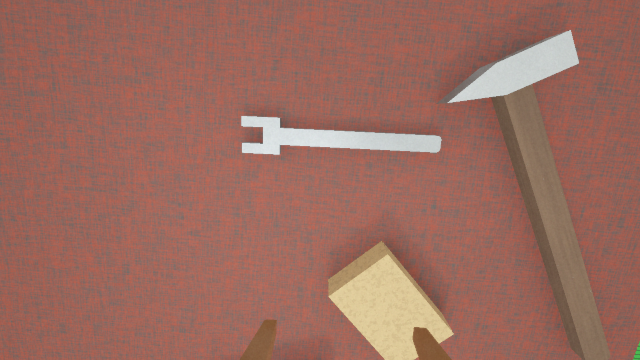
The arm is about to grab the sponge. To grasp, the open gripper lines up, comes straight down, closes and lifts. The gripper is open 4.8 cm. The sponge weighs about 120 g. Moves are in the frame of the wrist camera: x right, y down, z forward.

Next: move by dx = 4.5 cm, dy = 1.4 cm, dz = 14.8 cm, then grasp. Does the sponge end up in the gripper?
No

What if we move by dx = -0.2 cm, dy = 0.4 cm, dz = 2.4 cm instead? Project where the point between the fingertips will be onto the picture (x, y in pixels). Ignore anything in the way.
(336, 310)

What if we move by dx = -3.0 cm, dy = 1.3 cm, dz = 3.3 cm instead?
(273, 321)
